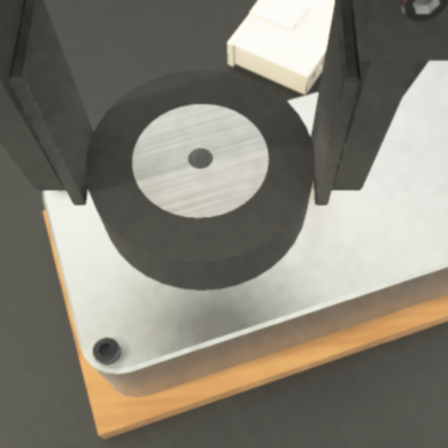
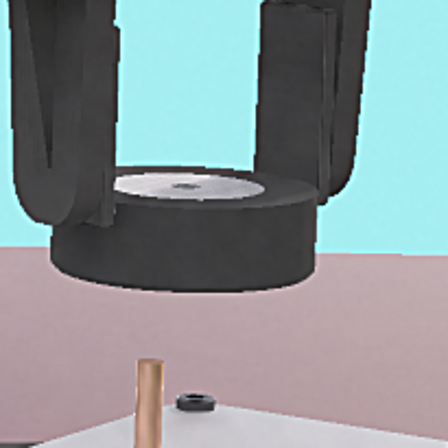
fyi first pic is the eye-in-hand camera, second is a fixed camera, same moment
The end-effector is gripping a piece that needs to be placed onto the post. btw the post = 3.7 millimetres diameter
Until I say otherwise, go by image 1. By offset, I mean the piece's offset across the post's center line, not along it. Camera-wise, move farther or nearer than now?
Farther

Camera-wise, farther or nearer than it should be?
Nearer

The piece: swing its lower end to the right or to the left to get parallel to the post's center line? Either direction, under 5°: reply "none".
none

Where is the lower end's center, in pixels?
(205, 198)

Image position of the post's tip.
(327, 121)

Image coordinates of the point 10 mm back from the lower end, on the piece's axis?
(201, 165)

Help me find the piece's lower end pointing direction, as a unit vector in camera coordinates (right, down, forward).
[0.00, 0.37, 0.93]

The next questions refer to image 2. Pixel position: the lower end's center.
(182, 269)

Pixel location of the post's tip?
(150, 361)

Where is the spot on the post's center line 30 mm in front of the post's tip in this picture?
(159, 139)

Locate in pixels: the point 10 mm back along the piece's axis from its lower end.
(184, 199)

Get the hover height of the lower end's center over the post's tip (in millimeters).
6.6

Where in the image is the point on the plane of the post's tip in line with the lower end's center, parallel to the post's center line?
(180, 315)

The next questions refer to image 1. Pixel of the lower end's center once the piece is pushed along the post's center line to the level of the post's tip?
(207, 216)
